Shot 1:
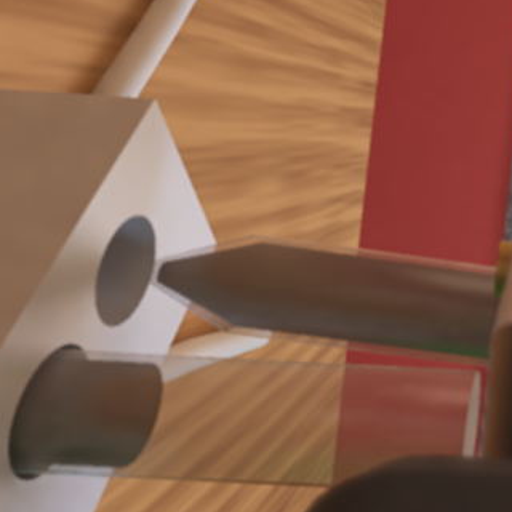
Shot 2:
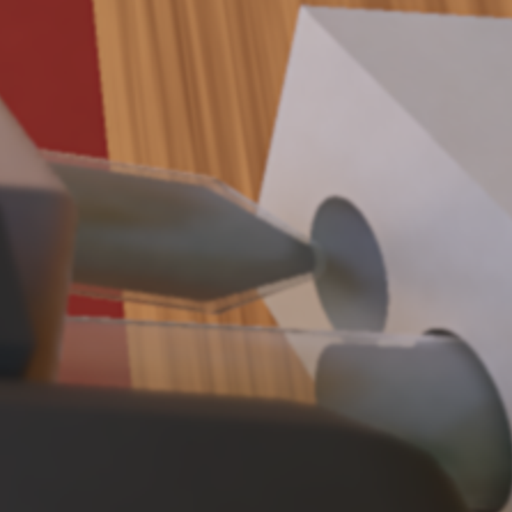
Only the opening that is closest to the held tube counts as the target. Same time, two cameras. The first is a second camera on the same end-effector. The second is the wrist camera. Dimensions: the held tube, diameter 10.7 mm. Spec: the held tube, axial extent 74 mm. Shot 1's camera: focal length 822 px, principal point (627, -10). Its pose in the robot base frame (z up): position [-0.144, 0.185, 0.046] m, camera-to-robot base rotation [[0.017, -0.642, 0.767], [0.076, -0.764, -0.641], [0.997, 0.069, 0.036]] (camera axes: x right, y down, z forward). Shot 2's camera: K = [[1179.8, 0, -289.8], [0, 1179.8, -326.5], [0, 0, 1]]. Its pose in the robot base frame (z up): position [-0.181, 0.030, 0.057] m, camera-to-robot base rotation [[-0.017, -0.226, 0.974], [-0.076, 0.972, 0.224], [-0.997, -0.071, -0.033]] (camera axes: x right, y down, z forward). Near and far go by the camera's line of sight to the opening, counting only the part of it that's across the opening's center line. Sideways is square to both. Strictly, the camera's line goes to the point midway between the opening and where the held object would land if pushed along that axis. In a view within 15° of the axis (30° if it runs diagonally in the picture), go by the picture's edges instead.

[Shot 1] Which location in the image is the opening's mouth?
(127, 269)

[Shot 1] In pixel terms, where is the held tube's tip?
(154, 271)

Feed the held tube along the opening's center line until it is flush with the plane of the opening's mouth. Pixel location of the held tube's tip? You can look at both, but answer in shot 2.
(345, 261)

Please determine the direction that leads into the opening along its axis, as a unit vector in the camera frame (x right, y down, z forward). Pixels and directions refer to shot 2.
[1.00, 0.07, 0.03]

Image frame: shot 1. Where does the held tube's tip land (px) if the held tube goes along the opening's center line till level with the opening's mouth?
(130, 269)

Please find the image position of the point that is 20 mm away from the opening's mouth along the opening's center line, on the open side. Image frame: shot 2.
(117, 257)

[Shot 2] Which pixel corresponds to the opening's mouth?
(346, 270)

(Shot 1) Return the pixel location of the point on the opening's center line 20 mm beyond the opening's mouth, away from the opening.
(309, 279)

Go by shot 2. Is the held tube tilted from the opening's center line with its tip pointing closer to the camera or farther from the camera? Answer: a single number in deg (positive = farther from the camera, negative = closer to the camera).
5.1

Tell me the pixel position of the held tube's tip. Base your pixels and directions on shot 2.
(316, 259)

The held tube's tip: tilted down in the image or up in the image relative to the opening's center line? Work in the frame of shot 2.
down

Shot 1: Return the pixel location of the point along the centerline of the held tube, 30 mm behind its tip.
(423, 307)

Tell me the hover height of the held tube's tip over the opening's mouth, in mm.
2.6 mm

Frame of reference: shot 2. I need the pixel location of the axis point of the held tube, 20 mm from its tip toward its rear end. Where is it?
(94, 226)
